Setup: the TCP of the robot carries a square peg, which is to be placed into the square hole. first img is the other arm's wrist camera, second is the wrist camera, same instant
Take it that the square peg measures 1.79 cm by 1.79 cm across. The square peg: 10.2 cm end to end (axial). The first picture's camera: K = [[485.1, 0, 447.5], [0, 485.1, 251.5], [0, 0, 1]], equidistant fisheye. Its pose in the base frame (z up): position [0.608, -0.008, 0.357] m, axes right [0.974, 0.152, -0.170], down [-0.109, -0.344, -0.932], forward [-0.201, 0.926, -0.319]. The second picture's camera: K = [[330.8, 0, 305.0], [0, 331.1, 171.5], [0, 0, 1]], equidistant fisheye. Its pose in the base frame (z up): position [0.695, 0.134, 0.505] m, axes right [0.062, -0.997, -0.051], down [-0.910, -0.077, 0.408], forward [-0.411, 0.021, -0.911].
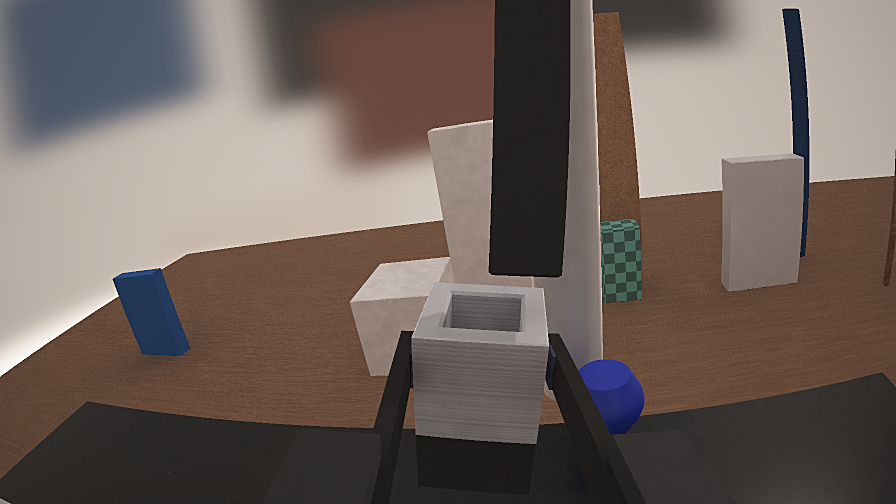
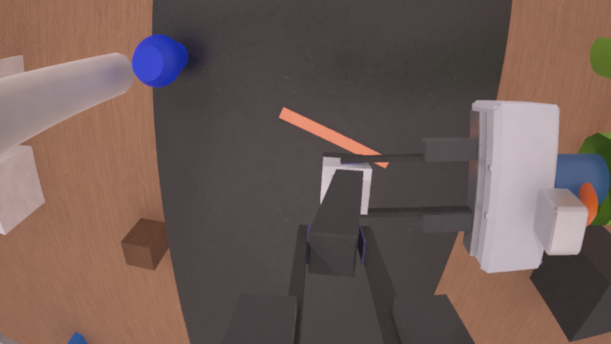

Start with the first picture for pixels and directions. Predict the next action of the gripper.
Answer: Tilt the square peg's tail end 9° nearer to the camera, pivoting on its tip. Turn it 2° clockwise, as seen from its tail end. Shift the square peg 10 mm to the left. Then slide it straight in.
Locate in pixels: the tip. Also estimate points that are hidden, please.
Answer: (523, 268)
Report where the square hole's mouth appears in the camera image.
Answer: (484, 309)
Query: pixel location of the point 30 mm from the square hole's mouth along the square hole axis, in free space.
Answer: (487, 202)
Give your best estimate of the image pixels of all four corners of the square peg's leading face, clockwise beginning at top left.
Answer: (492, 260), (550, 262), (557, 277), (492, 275)
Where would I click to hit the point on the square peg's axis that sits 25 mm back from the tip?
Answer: (527, 171)
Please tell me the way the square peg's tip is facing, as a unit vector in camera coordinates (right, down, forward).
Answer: [-0.02, 0.98, 0.21]
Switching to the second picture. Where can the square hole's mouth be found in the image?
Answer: (346, 191)
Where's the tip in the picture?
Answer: (349, 182)
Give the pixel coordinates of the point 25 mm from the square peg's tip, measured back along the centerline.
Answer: (346, 194)
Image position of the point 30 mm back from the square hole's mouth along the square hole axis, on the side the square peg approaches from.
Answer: (350, 205)
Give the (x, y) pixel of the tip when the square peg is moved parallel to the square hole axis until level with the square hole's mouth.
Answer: (347, 177)
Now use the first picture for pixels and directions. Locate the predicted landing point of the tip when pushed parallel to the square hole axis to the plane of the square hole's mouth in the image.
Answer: (520, 312)
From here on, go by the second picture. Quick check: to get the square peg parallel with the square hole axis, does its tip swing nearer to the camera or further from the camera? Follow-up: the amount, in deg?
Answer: 3° nearer
